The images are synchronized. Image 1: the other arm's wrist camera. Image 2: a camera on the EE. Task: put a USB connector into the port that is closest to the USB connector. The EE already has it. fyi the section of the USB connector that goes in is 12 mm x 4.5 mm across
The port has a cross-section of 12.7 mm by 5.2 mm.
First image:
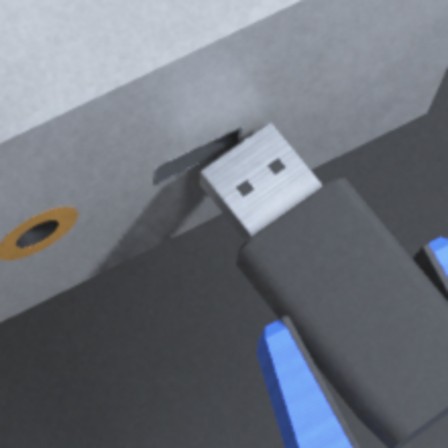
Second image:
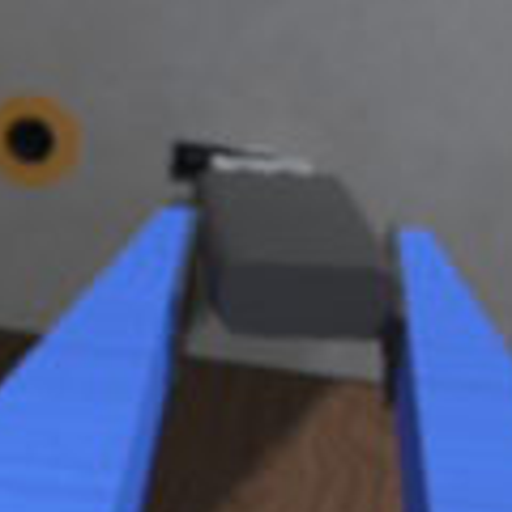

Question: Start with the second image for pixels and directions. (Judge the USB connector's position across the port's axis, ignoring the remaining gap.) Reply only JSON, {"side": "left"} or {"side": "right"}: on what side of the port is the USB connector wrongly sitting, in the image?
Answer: {"side": "right"}

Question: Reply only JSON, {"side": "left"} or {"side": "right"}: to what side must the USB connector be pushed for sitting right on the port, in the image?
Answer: {"side": "left"}

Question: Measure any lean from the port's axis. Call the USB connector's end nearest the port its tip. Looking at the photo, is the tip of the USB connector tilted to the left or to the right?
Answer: To the left.
